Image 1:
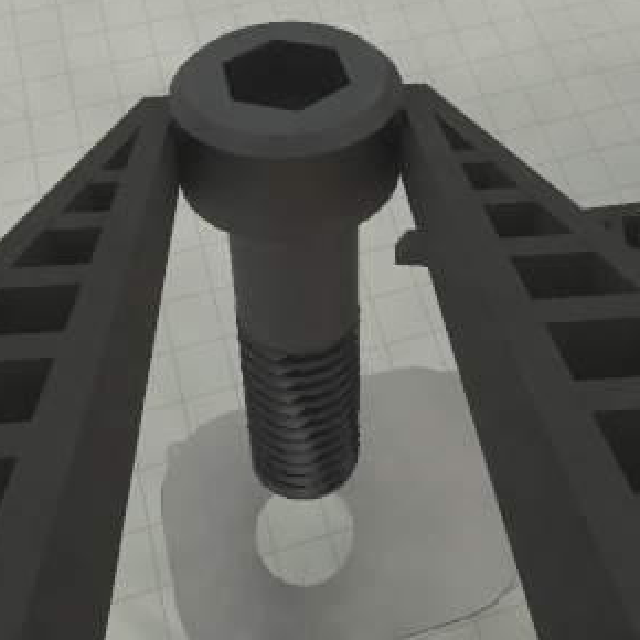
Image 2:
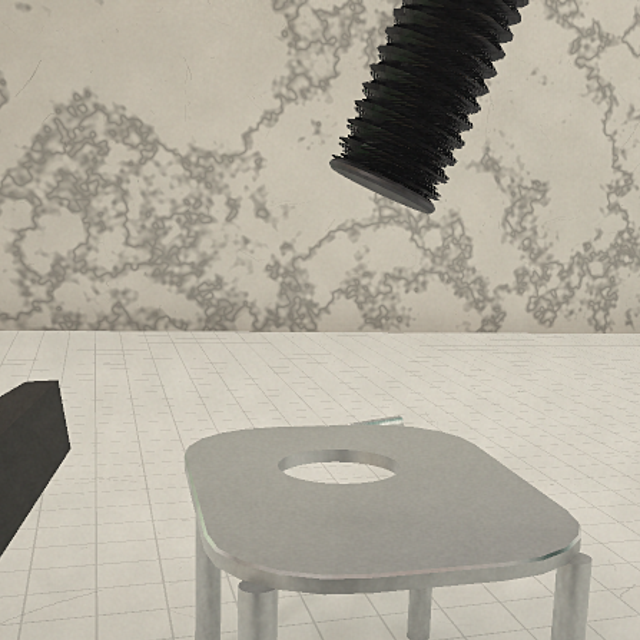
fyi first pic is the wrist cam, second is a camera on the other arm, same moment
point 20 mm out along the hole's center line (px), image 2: (343, 353)
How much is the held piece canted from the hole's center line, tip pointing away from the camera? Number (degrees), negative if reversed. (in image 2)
-3
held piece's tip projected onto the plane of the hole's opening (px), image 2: (369, 464)
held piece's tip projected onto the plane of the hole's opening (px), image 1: (301, 506)
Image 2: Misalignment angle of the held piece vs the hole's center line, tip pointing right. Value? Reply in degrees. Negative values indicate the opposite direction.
-22
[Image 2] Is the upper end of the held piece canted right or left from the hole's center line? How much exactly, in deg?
right, 22 deg
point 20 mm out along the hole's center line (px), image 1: (306, 514)
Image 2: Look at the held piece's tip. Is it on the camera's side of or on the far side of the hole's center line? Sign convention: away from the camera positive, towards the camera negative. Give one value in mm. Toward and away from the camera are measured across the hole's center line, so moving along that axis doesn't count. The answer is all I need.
0.9
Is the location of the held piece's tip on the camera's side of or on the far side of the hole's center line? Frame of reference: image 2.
far side
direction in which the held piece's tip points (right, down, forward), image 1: [0.00, 0.81, 0.58]
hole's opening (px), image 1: (304, 531)
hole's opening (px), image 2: (339, 465)
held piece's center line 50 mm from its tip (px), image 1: (295, 253)
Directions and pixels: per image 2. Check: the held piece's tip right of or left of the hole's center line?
right
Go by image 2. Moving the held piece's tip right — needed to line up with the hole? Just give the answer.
no
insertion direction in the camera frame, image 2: [-0.06, 0.98, 0.19]
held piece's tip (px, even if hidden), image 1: (305, 453)
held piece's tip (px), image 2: (380, 191)
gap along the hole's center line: 47.8 mm
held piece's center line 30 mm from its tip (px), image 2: (454, 23)
